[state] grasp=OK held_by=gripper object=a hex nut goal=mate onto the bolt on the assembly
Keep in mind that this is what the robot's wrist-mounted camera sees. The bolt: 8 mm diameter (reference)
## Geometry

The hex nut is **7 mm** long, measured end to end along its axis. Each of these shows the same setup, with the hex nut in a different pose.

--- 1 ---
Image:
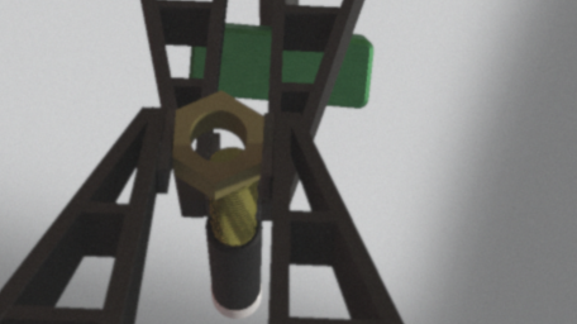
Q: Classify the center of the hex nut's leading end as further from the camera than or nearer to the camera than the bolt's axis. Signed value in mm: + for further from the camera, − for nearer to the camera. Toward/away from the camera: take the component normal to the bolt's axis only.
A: 0
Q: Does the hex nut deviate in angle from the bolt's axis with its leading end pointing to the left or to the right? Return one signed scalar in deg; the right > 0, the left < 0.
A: -3
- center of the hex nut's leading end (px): [217, 154]
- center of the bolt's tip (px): [231, 168]
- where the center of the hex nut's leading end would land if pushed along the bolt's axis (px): [218, 166]
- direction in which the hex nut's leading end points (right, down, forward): [-0.06, 0.41, 0.91]

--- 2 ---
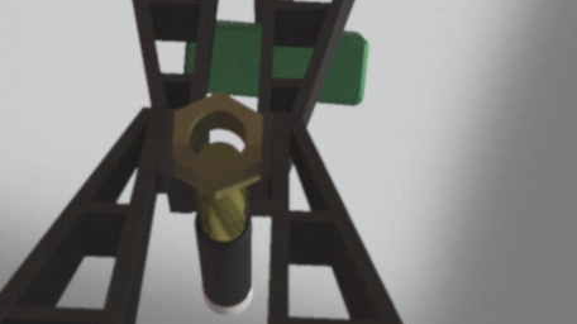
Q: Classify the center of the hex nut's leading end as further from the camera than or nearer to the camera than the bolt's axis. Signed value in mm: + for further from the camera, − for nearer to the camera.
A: 0
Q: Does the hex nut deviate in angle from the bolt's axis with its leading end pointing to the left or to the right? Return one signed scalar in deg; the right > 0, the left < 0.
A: 0
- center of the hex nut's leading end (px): [218, 155]
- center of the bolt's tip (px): [219, 163]
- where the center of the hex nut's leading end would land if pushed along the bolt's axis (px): [219, 164]
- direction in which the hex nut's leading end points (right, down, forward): [-0.01, 0.40, 0.92]
